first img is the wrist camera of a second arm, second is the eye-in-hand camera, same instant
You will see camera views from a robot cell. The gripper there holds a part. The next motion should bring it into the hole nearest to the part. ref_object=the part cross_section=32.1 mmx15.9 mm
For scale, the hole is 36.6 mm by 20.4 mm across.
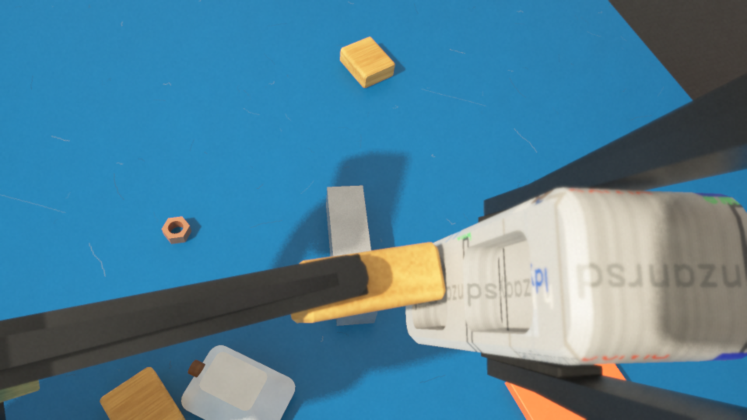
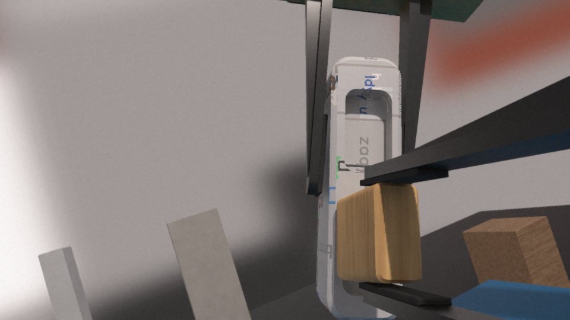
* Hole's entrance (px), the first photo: [427, 295]
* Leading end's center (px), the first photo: [422, 273]
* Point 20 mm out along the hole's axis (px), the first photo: [362, 295]
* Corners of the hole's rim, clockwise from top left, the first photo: [411, 266], [445, 254], [448, 330], [412, 328]
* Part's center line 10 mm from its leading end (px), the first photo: [390, 279]
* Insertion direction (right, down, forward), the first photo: [0.98, 0.03, 0.20]
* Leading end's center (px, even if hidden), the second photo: [354, 239]
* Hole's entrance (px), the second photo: [367, 249]
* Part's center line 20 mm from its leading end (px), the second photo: [375, 235]
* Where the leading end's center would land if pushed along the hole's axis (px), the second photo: [353, 238]
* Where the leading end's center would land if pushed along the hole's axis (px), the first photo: [430, 273]
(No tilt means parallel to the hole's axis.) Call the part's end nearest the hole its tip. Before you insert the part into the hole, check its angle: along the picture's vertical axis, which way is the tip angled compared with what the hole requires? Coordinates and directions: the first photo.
Up
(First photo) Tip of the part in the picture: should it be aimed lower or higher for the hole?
lower
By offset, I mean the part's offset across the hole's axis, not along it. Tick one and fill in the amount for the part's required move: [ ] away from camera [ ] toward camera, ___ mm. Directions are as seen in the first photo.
Away from camera, 3.9 mm
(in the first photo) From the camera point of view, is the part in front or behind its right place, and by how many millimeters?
In front, 3.9 mm
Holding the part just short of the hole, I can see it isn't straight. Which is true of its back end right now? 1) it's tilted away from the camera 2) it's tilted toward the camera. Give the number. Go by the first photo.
2
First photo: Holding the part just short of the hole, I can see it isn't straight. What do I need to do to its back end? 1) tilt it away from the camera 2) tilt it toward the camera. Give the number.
1
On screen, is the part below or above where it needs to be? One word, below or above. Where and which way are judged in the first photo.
above
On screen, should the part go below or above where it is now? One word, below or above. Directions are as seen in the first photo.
below
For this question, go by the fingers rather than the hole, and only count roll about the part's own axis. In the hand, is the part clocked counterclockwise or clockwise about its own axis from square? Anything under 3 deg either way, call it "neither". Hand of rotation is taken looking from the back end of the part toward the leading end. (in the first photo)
neither
